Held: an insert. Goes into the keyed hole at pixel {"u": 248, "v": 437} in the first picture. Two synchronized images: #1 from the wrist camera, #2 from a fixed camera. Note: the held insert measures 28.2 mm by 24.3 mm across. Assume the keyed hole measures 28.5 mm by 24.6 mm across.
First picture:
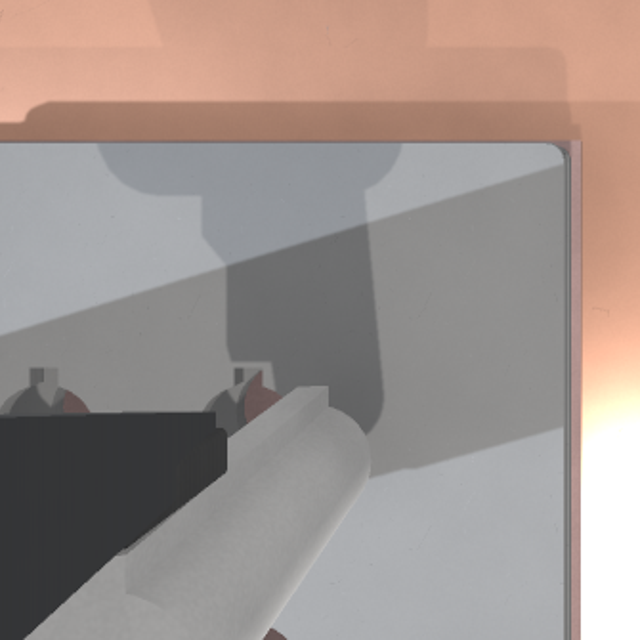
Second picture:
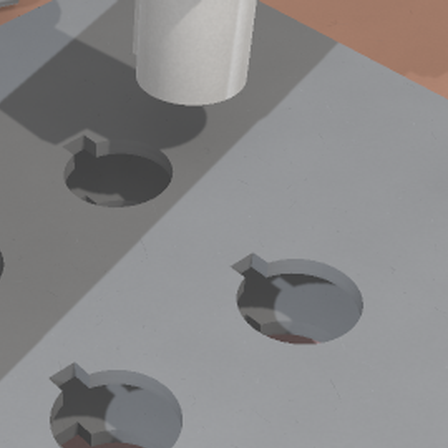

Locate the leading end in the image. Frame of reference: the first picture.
(312, 462)
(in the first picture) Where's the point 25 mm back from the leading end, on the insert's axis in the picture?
(263, 515)
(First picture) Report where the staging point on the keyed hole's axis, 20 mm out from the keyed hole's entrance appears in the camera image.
(199, 472)
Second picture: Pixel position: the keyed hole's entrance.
(118, 172)
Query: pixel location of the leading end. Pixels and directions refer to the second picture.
(191, 75)
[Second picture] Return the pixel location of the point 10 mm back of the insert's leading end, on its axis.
(194, 34)
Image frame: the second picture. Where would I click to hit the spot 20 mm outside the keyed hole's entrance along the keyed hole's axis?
(117, 97)
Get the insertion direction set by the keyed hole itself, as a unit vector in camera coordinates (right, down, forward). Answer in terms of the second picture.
[0.09, 0.66, 0.74]
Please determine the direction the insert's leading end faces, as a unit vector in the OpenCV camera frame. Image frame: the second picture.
[0.04, 0.70, 0.71]
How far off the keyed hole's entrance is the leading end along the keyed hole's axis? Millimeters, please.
15 mm
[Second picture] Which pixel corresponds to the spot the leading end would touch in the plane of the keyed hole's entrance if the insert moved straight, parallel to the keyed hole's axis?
(188, 132)
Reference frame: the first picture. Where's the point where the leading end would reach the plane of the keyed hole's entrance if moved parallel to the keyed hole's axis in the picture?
(340, 436)
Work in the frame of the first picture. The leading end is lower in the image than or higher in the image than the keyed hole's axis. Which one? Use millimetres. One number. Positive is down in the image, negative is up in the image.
0
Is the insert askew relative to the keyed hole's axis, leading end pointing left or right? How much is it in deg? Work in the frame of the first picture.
4° left
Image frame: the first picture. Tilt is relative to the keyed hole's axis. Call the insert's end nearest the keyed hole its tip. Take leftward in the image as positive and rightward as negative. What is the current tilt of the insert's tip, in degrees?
4°
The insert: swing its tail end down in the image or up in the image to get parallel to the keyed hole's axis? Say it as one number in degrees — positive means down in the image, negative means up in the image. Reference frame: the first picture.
+1
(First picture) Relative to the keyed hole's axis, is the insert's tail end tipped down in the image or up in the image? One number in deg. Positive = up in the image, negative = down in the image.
+1
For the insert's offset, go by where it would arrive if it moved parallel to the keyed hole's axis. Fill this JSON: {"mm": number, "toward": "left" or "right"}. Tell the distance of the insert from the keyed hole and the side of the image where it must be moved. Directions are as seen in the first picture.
{"mm": 21, "toward": "left"}
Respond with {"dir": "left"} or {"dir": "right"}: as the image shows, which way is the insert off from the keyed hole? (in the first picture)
{"dir": "right"}
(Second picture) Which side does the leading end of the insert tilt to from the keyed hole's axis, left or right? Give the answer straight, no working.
left
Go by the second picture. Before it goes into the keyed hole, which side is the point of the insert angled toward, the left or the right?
It's angled toward the left.
